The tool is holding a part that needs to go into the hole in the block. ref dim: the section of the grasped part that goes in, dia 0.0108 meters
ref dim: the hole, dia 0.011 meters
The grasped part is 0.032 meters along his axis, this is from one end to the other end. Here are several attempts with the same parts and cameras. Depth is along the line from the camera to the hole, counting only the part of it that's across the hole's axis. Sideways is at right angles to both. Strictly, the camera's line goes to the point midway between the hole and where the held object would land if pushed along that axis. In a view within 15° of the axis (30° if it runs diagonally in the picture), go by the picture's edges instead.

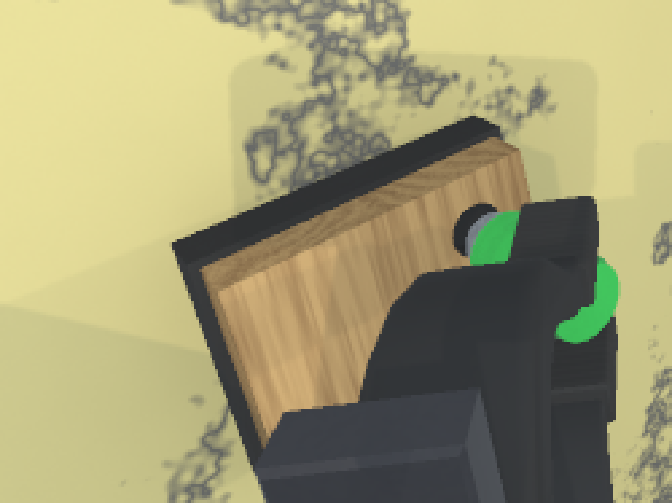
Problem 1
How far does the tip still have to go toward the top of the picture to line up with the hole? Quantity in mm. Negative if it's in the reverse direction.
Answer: 0
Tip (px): (489, 238)

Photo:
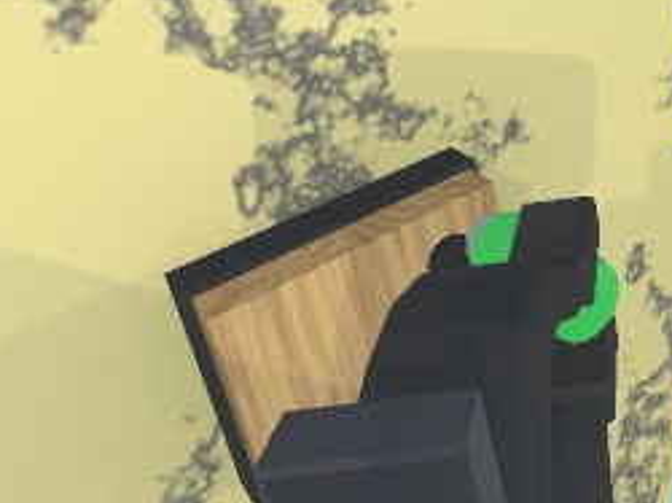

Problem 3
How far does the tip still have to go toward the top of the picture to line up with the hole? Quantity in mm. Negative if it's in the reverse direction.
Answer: -7
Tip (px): (489, 238)

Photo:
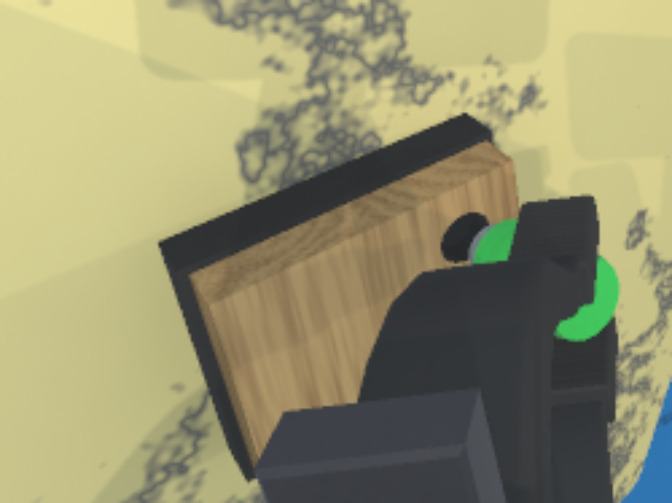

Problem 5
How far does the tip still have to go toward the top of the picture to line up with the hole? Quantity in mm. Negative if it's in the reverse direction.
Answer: -2
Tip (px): (493, 249)

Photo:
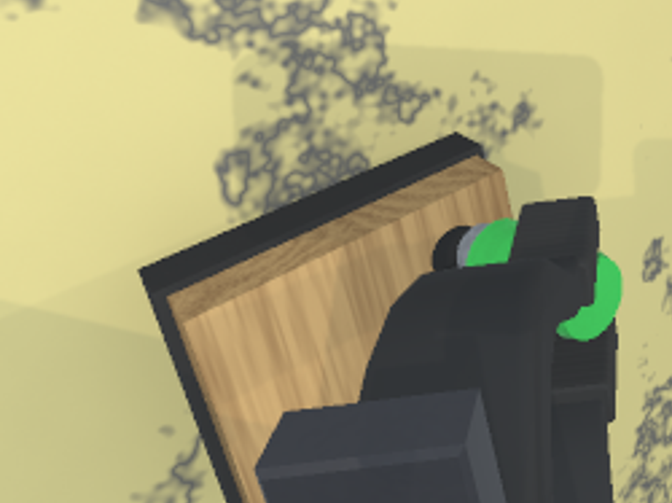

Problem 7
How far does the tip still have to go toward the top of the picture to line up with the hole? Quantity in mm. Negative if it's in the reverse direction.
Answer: -3
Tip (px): (479, 250)

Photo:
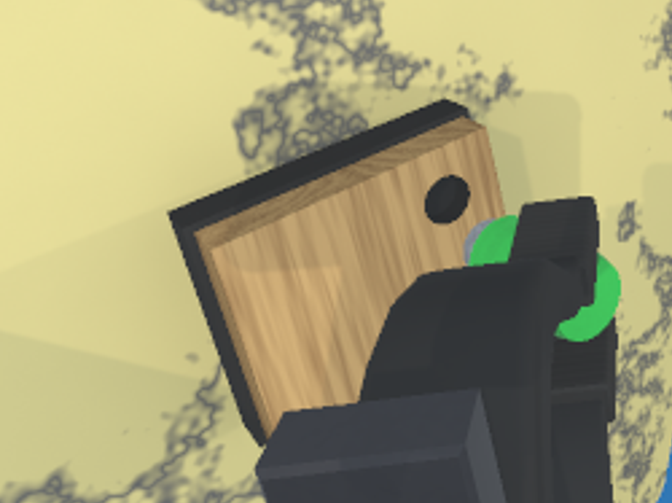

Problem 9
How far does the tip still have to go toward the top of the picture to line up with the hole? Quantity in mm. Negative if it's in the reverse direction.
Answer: 4
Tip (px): (486, 245)

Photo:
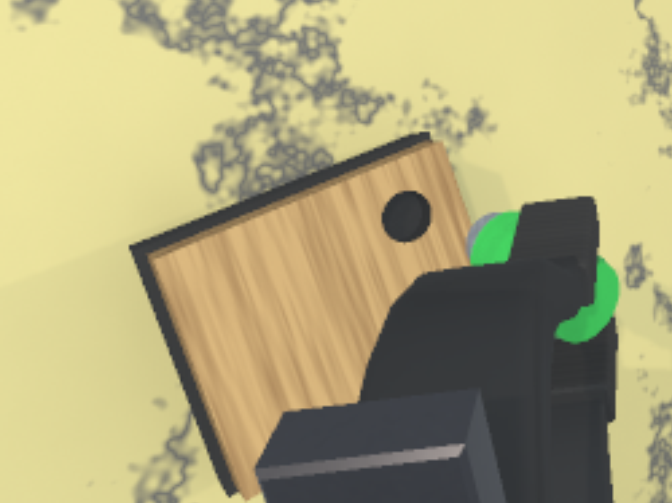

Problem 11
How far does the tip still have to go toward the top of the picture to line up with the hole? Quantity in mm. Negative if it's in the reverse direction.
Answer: 2
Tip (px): (489, 238)

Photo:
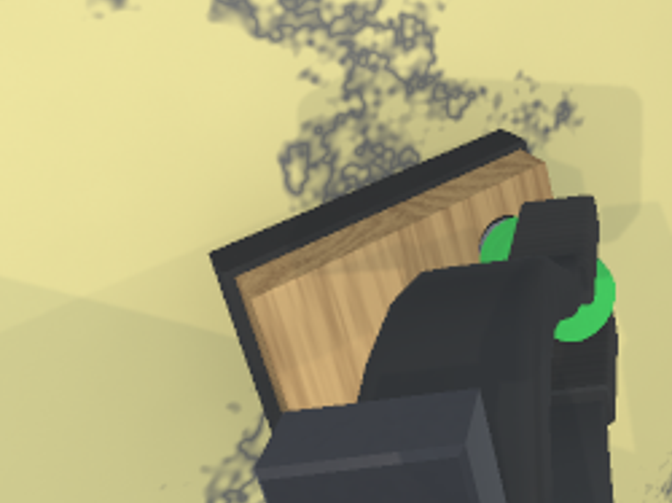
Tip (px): (504, 245)

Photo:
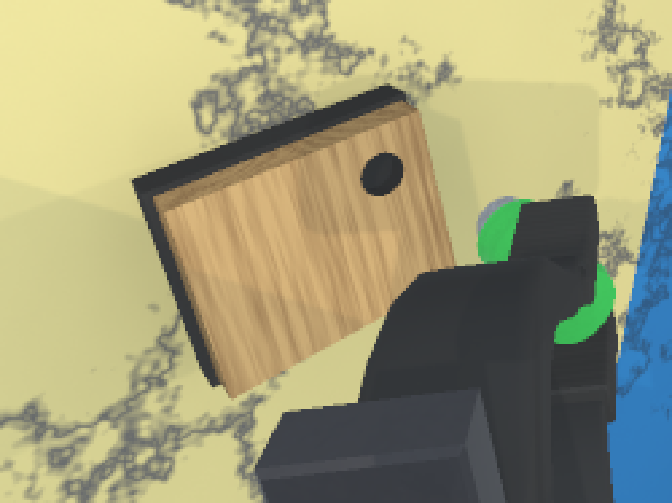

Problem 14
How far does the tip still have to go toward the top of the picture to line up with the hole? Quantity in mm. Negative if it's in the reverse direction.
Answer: -5
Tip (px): (501, 220)
